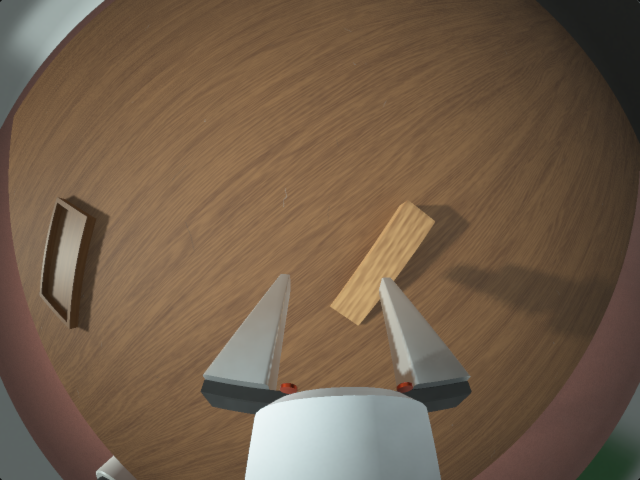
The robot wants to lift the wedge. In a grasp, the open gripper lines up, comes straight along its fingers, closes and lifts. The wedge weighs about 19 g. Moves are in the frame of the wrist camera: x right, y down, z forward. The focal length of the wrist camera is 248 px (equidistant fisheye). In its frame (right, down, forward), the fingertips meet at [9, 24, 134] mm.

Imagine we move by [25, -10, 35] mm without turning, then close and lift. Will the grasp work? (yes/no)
no

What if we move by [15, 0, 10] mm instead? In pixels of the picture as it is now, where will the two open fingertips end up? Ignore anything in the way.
[318, 278] and [400, 280]

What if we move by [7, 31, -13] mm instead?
[302, 343] and [395, 344]

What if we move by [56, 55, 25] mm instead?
[376, 350] and [439, 346]
